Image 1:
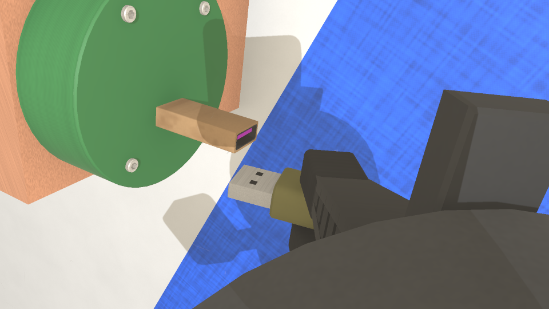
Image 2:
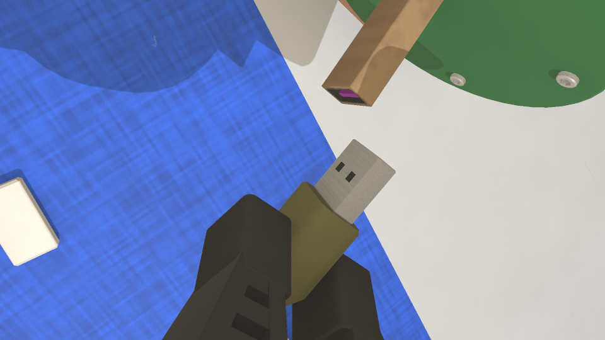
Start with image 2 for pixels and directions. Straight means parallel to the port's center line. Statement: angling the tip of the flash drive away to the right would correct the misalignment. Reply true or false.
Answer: false
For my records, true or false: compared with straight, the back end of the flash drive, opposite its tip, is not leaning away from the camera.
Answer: False
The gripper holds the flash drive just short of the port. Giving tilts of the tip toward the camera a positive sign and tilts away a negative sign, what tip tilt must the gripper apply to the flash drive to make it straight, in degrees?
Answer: -10°
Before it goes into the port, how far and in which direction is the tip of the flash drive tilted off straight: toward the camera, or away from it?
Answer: 10° toward the camera
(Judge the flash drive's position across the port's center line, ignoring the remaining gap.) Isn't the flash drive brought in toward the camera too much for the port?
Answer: Yes
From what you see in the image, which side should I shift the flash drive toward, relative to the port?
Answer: The left
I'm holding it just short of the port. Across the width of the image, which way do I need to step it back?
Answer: To the left.
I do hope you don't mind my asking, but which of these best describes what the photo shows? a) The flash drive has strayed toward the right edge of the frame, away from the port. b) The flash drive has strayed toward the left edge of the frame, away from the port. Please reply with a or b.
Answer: a
